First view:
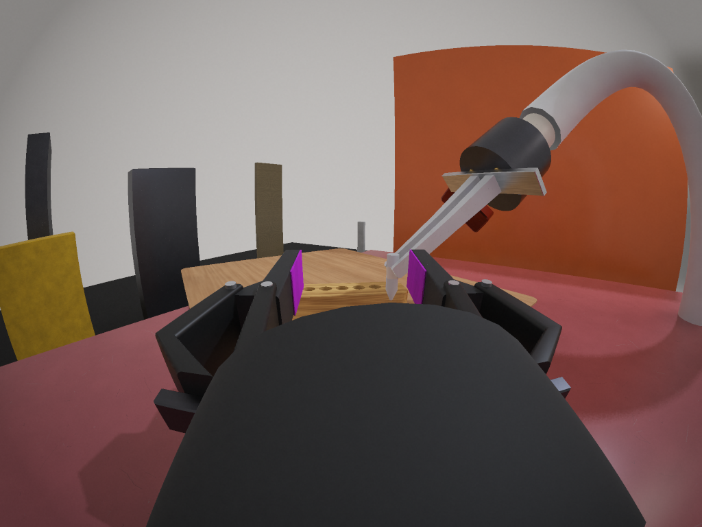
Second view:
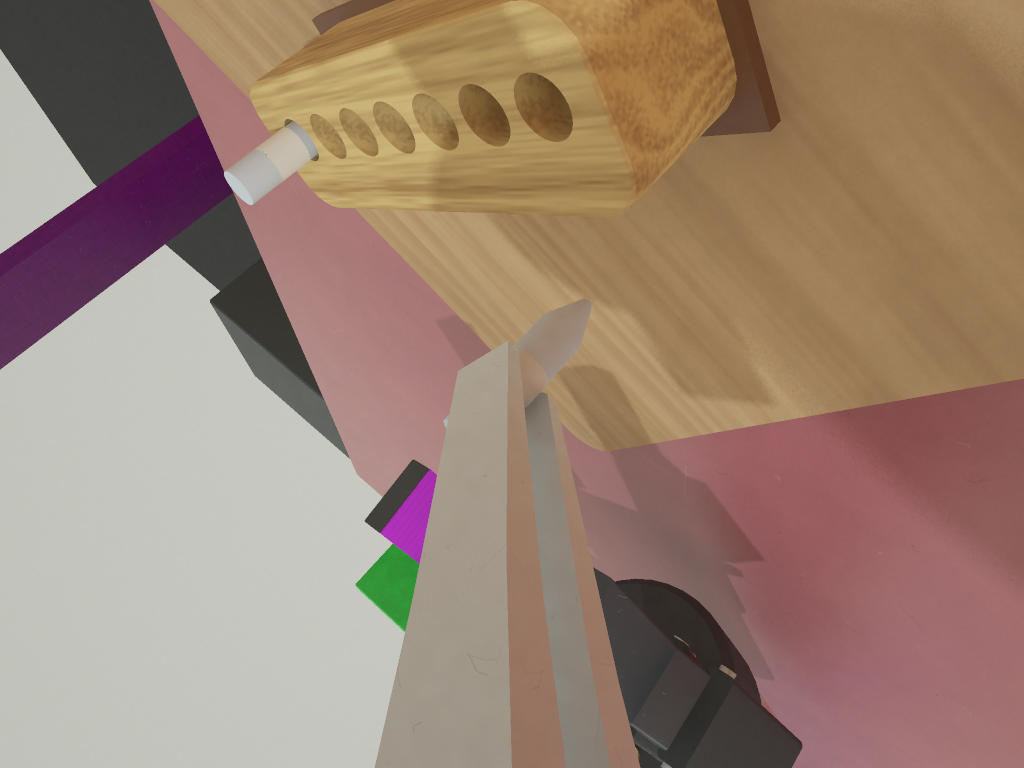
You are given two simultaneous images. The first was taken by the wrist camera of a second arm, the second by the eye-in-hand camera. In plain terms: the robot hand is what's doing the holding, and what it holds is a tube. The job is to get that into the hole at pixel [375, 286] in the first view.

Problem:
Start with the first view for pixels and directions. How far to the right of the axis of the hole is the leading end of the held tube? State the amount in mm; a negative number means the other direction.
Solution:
+14

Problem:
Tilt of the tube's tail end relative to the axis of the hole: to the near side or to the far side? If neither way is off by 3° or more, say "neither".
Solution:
neither

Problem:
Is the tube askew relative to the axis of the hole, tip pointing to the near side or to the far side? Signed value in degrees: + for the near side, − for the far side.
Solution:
-1

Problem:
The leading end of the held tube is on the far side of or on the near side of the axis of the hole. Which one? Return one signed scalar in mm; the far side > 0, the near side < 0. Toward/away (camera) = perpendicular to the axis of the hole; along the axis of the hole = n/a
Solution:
-38

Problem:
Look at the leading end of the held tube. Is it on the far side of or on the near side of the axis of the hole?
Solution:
near side

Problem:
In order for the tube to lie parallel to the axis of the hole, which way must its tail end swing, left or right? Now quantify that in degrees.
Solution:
0°
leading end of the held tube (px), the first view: (390, 299)
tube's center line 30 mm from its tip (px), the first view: (392, 263)
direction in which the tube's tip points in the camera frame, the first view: [-0.01, 0.97, 0.23]
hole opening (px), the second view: (484, 116)
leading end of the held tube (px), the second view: (587, 302)
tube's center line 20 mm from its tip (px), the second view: (523, 372)
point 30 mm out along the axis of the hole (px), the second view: (359, 221)
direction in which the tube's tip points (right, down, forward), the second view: [0.63, -0.69, 0.35]
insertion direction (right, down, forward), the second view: [0.64, -0.68, 0.35]
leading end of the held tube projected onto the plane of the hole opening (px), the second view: (591, 298)
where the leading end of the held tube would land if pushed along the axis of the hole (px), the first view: (390, 301)
